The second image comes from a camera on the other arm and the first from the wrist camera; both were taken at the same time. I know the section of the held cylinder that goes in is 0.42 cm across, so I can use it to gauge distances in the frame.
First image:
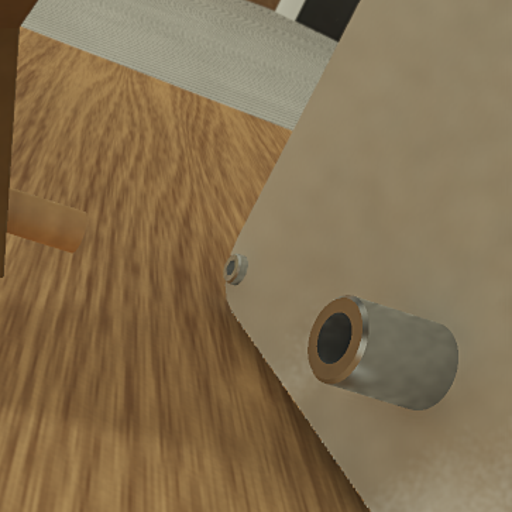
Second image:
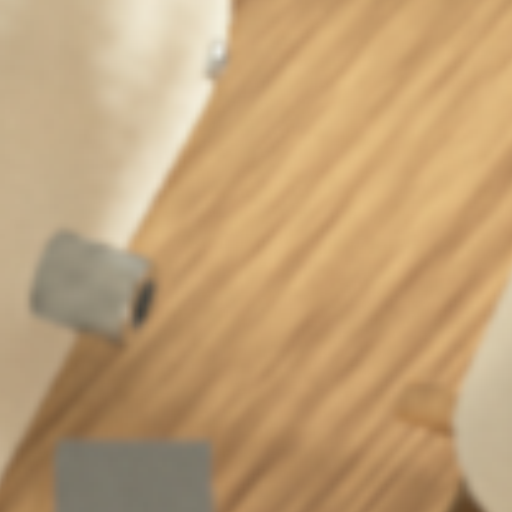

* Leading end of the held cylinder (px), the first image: (77, 232)
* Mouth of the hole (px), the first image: (334, 338)
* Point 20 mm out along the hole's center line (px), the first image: (151, 281)
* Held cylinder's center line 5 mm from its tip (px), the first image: (30, 217)
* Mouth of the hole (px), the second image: (142, 305)
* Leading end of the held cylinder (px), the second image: (403, 398)
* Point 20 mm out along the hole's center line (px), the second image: (330, 367)
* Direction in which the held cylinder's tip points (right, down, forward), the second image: [-0.91, -0.32, 0.28]
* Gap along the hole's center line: 28 mm
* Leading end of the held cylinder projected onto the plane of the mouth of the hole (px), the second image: (134, 307)
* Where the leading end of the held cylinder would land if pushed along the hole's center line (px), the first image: (335, 313)

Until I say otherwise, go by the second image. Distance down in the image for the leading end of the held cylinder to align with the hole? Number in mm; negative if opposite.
-1

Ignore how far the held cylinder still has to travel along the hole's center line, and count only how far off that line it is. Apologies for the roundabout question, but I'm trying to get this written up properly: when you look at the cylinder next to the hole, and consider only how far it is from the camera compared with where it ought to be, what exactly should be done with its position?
Move it farther from the camera
